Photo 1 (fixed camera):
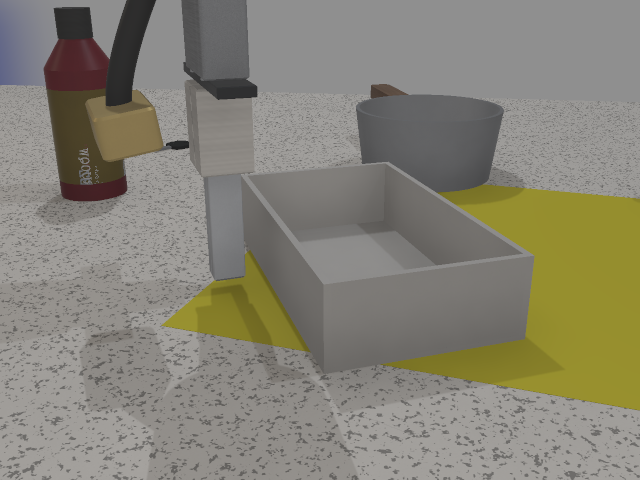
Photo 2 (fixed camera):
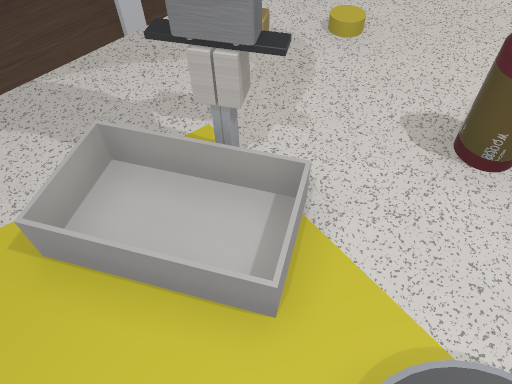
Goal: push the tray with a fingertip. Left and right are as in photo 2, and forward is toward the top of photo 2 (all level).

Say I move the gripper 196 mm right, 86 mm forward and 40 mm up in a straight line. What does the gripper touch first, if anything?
Nothing
